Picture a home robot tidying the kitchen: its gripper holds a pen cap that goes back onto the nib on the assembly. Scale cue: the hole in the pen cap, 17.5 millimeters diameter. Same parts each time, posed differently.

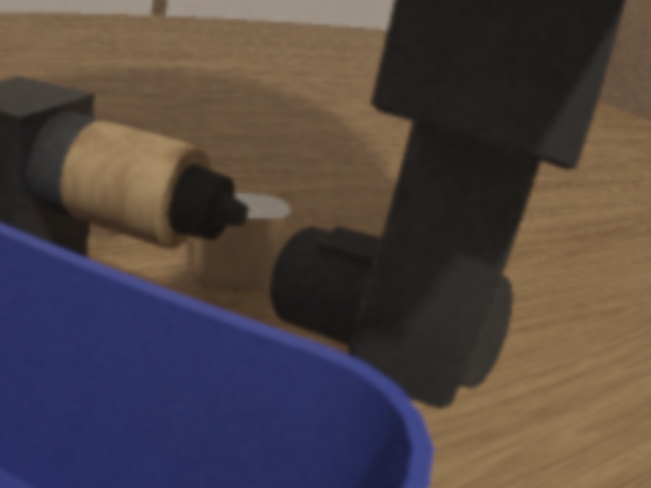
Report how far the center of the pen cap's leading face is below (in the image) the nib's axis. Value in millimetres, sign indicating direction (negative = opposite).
8.5
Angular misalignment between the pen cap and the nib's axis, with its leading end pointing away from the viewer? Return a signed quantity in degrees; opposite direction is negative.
21
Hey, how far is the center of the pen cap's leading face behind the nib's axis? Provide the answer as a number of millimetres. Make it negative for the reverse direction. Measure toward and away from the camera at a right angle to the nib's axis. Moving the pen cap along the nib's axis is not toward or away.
5.3
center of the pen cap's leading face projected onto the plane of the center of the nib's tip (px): (240, 256)
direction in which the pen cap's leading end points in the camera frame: [-0.74, -0.16, 0.65]

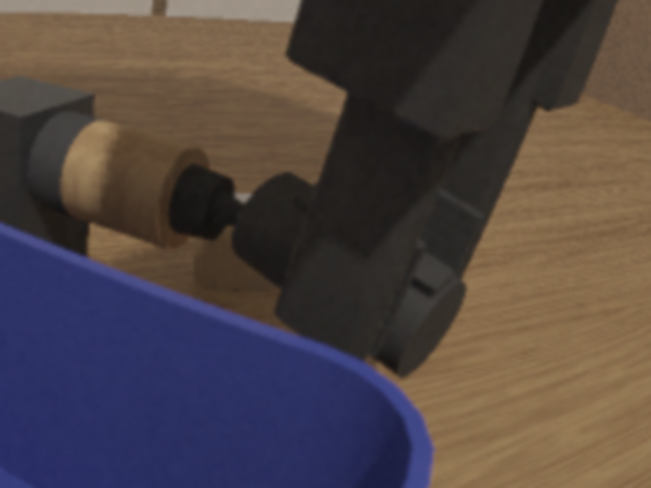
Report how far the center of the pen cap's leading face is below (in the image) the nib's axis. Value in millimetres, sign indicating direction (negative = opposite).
-1.3
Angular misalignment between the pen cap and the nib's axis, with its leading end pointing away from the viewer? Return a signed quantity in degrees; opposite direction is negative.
13
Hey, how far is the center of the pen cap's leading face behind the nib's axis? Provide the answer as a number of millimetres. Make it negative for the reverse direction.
1.6
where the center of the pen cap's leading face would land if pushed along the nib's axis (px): (248, 210)
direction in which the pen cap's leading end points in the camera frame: [-0.70, -0.46, 0.54]

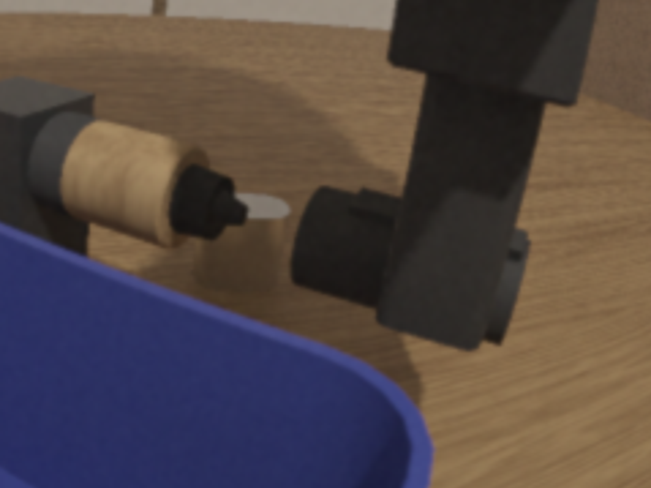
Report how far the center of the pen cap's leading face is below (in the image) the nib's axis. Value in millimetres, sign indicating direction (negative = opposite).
0.0
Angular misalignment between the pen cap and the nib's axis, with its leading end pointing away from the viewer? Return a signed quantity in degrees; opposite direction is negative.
0
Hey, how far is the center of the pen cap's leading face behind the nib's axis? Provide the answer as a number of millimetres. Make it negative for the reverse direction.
0.0
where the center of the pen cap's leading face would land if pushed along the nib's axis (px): (243, 215)
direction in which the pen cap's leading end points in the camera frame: [-0.91, -0.24, 0.34]

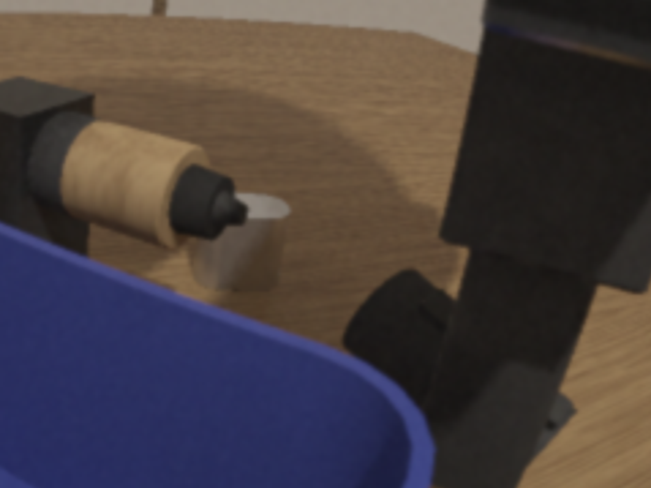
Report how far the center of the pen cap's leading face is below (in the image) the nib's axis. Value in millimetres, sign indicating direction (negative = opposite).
10.3
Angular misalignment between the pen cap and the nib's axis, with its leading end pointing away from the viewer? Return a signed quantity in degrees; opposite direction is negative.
13
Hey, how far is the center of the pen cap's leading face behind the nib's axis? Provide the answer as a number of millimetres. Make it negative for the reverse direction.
2.3
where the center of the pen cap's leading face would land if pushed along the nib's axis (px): (233, 262)
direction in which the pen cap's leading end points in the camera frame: [-0.63, -0.56, 0.54]

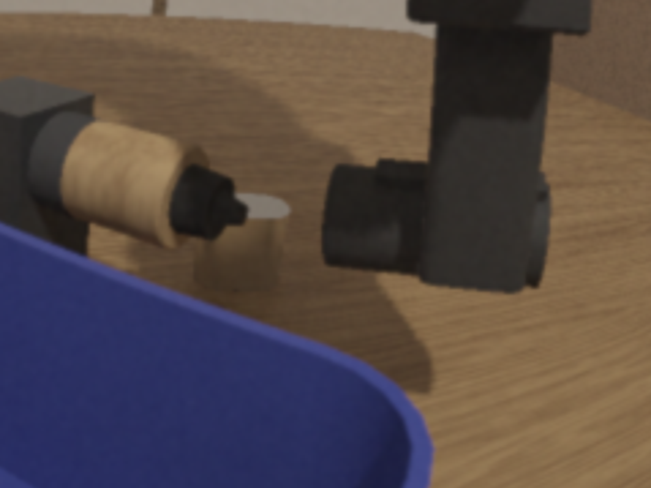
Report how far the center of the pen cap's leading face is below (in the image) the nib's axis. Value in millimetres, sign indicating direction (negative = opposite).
-5.3
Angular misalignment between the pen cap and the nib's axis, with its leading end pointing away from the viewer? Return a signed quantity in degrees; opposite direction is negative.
-3
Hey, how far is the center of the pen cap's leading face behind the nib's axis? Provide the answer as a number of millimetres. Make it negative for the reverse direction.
1.9
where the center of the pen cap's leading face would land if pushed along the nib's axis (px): (253, 192)
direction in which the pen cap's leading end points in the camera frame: [-0.96, -0.09, 0.28]

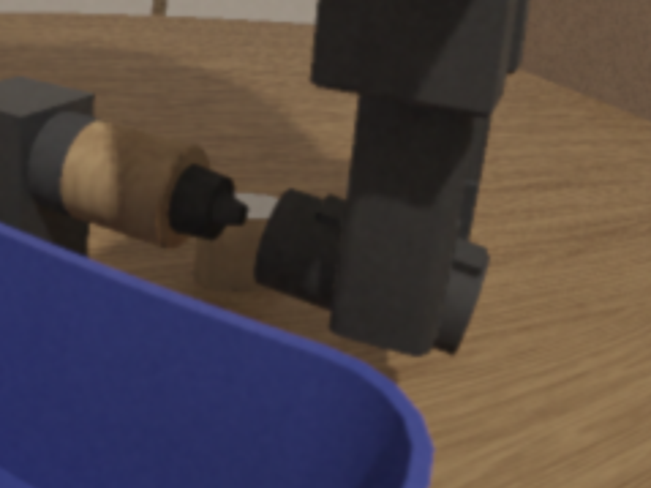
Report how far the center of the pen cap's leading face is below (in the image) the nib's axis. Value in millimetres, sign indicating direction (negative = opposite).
2.2
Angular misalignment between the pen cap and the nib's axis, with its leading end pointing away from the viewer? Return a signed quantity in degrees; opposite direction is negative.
-4
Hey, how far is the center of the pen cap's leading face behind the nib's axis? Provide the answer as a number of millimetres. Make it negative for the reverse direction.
1.1
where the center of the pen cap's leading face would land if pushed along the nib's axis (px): (242, 226)
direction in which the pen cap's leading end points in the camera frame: [-0.91, -0.31, 0.28]

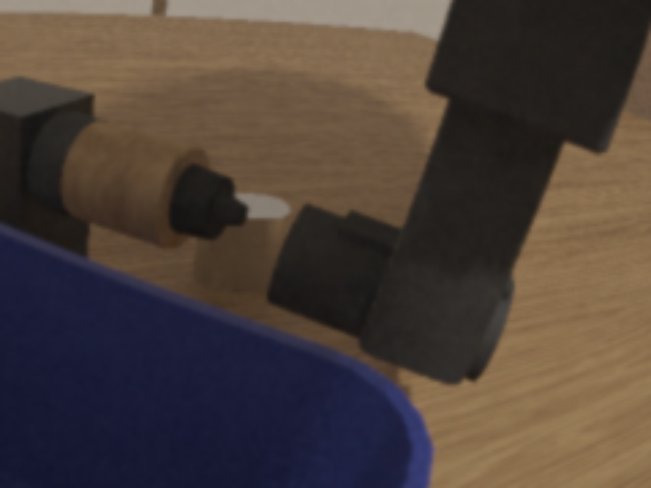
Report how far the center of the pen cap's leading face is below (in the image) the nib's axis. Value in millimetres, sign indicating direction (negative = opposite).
4.8
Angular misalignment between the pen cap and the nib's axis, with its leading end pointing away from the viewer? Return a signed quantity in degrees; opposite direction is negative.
-7
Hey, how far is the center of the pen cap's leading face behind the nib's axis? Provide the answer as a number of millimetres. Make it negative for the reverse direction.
-5.4
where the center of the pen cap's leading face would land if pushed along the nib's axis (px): (228, 235)
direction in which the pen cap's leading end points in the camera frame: [-0.91, -0.34, 0.22]

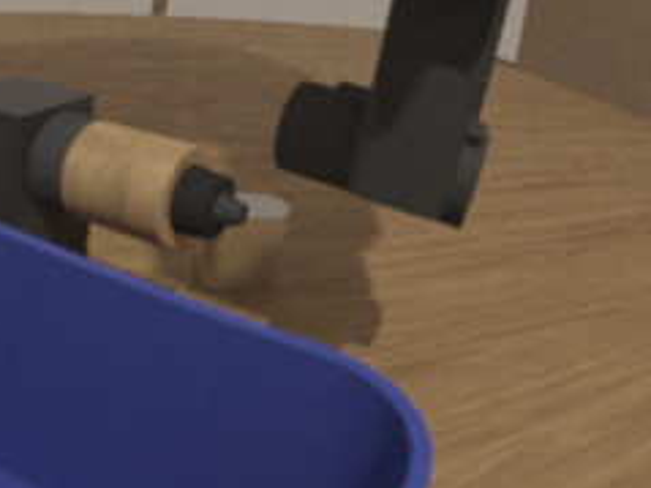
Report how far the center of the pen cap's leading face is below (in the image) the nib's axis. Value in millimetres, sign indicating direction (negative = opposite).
-22.3
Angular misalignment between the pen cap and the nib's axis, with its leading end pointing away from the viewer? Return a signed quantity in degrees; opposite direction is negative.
-1
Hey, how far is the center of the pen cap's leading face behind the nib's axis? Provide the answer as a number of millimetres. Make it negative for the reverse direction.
13.1
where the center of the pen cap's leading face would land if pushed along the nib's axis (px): (288, 123)
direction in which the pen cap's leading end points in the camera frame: [-0.90, -0.30, 0.32]
